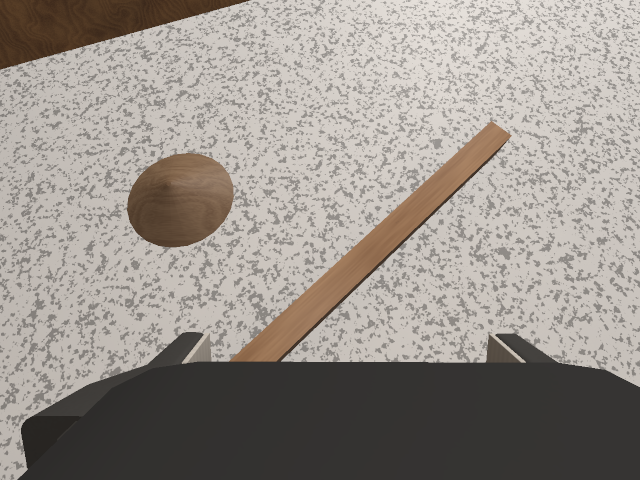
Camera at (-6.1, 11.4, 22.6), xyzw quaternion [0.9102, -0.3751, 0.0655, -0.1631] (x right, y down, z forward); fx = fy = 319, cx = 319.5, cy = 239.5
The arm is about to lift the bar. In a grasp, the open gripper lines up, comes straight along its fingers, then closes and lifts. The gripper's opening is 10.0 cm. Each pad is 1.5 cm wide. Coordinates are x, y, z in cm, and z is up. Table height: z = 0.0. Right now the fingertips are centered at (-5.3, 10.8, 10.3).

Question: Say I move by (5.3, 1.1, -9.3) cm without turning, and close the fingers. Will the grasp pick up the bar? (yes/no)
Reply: no
